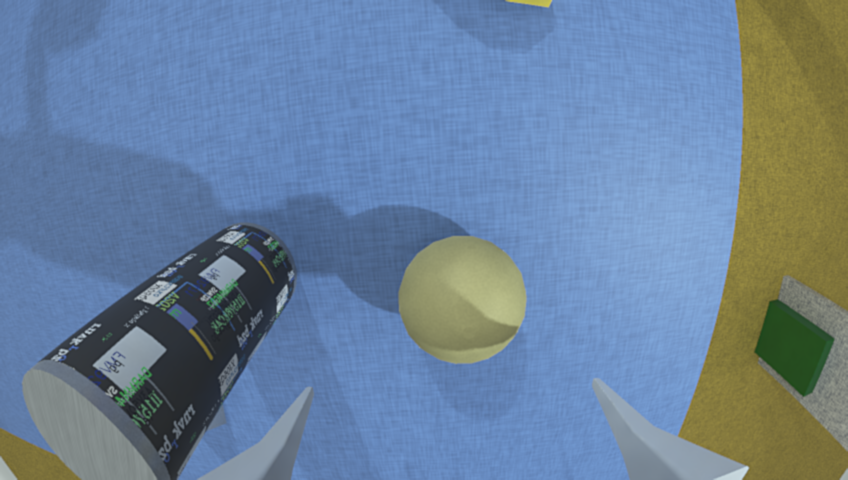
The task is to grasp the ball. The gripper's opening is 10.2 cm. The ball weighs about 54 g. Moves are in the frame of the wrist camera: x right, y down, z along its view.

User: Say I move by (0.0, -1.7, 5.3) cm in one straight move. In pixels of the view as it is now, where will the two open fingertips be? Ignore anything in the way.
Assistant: (341, 316) and (551, 312)

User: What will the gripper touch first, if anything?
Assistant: Nothing
